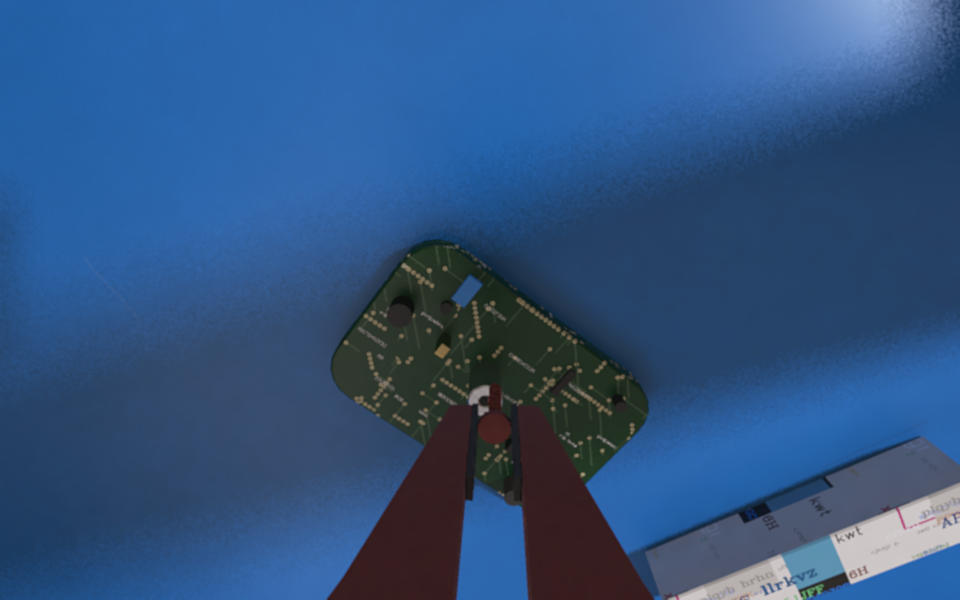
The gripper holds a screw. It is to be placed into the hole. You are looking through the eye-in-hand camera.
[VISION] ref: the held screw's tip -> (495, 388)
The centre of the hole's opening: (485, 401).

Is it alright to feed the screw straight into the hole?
No. Tilt the screw's tail end 5° away from the camera, pivoting on its tip. Move the screw 2.6 mm left and 7.8 mm away from the camera. Then guide it straight in.

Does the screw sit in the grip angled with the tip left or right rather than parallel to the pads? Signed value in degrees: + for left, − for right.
0

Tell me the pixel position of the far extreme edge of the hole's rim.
(485, 407)

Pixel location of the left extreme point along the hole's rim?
(479, 402)

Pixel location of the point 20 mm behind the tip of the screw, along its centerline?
(494, 426)

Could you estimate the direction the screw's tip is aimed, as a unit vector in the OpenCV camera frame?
[0.02, -0.26, 0.96]

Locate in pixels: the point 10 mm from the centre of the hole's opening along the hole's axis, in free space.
(485, 422)

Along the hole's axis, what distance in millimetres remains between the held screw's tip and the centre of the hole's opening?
6.9 mm

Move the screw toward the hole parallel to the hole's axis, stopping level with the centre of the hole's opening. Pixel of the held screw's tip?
(494, 375)

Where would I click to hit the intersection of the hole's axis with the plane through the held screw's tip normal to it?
(485, 415)
